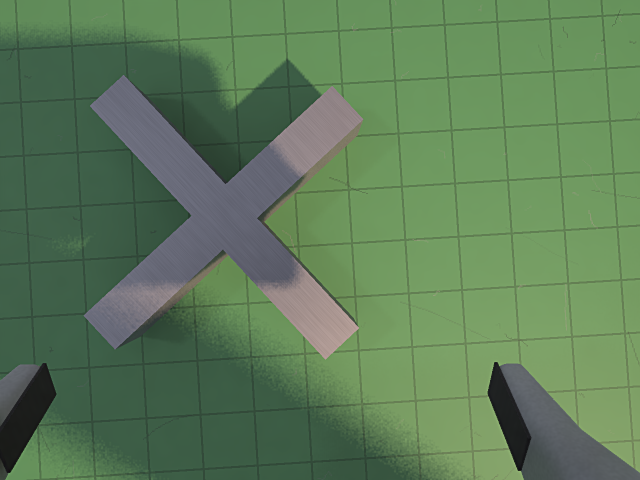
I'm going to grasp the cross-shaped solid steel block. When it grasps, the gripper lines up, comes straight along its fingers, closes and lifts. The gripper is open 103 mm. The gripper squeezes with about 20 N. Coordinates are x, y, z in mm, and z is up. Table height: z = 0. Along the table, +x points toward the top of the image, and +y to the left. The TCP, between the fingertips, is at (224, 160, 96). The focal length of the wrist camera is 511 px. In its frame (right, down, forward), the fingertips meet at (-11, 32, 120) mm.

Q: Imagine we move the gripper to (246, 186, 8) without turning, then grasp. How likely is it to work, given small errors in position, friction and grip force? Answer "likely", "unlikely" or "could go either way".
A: unlikely

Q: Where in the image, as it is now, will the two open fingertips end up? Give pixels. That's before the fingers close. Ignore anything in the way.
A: (99, 269) and (352, 269)
